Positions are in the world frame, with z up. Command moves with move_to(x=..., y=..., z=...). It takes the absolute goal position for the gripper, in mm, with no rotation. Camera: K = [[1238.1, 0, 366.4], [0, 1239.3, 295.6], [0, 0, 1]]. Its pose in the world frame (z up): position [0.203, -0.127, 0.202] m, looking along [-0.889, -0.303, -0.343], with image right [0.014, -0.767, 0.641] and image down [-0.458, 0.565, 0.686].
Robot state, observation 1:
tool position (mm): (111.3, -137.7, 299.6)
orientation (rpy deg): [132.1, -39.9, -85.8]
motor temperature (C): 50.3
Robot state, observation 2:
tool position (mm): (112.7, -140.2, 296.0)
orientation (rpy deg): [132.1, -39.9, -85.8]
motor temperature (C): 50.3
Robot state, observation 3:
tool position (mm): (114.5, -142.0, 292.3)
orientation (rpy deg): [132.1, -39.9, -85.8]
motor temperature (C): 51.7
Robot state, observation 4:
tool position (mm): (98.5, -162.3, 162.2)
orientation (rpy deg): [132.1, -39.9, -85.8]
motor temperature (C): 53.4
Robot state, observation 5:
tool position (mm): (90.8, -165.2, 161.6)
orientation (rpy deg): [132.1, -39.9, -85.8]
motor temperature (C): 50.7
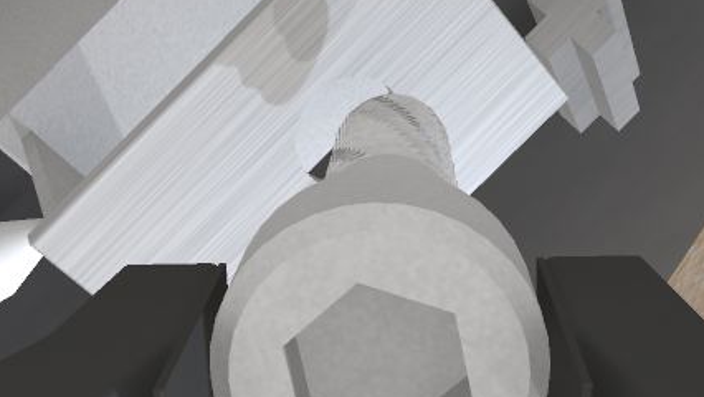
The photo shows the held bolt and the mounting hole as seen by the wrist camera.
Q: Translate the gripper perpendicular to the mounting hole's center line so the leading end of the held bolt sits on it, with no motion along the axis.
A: move_to(x=90.9, y=-162.0, z=160.5)
